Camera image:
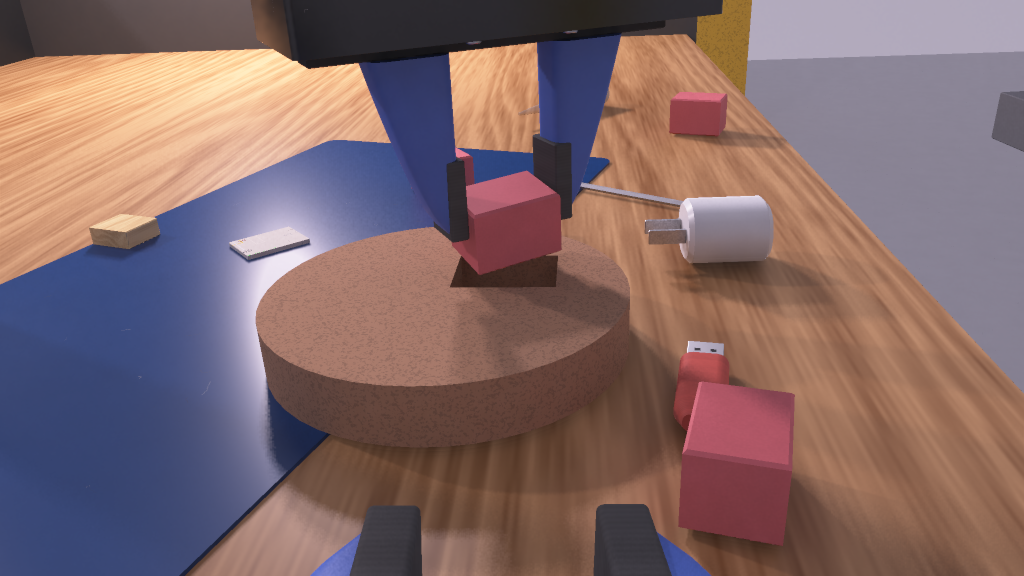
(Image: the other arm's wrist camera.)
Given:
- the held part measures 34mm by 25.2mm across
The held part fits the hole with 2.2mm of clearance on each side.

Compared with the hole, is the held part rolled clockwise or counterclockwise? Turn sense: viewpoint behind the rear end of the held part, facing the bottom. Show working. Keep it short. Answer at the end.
Across its bottom, its midline runs from [467, 261] to [543, 238]
Matched to the hole, that would run from [464, 250] to [548, 249]
So it's rolled about 31° counterclockwise
=> Counterclockwise
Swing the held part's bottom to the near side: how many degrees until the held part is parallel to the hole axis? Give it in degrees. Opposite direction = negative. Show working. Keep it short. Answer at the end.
If it were straight, the held part would be seen about 68° from end-on
It's seen about 61° from end-on
Its rear end leans 68 - 61 = 7° to the near side, so its bottom points to the far side
=> 7
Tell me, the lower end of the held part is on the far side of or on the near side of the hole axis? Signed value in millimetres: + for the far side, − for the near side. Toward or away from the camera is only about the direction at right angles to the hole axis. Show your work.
Bottom at [506, 249], hole at [505, 270]
Gap along the axis ≈ 6.5 mm
Pushed straight in, it lands at [507, 265]
Its miss has a component of 5.3 px to the far side
Scale that way ≈ 1.04 px/mm
Offset = 5.3 / 1.04 = 5.1 mm
=> 5.1
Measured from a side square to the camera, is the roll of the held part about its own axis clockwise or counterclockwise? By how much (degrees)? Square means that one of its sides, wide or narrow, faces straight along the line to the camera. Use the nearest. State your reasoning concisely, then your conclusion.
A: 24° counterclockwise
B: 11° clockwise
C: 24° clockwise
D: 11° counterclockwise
Across its bottom, its midline runs from [467, 261] to [543, 238]
Square to the camera, that would run from [464, 252] to [548, 246]
So it's rolled about 24° counterclockwise
=> A
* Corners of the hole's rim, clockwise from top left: [460, 256], [558, 255], [555, 287], [449, 287]
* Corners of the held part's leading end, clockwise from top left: [455, 248], [529, 226], [558, 251], [480, 274]
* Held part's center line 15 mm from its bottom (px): [503, 214]
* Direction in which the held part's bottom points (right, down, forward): [0.06, 0.85, 0.53]
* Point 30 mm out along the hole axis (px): [502, 194]
